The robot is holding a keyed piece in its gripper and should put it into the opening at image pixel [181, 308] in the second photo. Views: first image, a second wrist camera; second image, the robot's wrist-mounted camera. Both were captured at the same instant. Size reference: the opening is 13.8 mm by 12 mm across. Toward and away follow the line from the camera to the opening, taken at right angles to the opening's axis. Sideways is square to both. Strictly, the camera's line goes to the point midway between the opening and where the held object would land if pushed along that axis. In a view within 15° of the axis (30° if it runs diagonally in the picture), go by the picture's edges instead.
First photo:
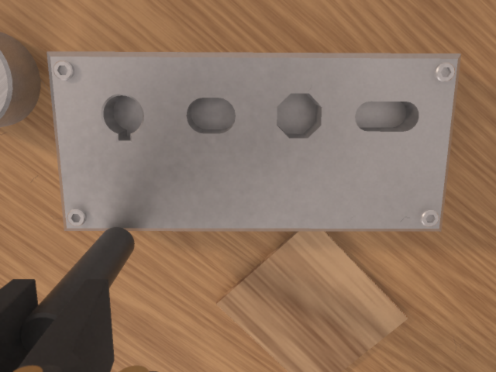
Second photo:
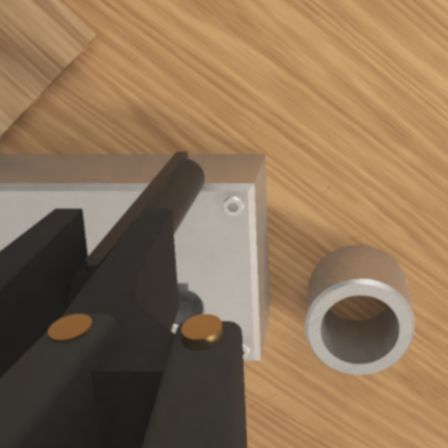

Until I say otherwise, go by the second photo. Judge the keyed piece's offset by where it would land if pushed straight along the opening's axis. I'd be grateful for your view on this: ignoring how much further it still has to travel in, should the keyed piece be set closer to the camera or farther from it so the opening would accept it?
farther
